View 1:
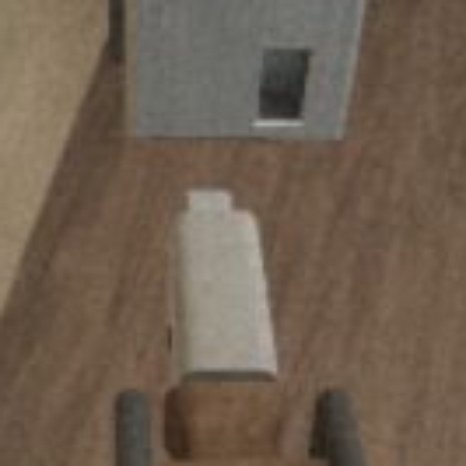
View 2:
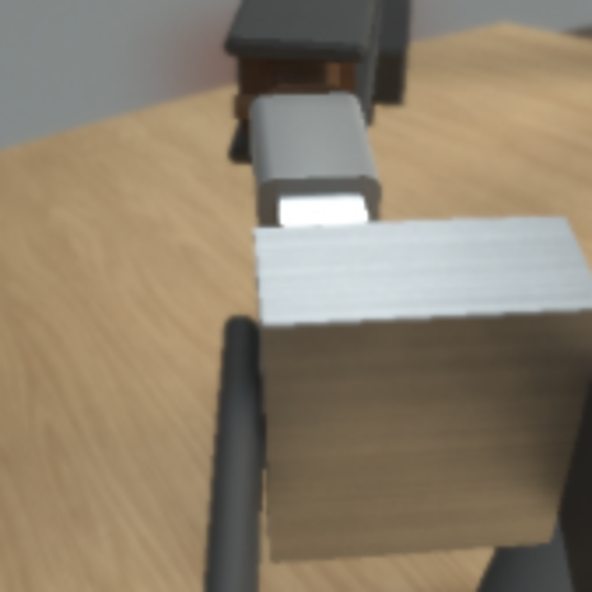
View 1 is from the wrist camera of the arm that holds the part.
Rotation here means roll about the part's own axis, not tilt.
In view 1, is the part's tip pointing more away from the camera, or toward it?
Away
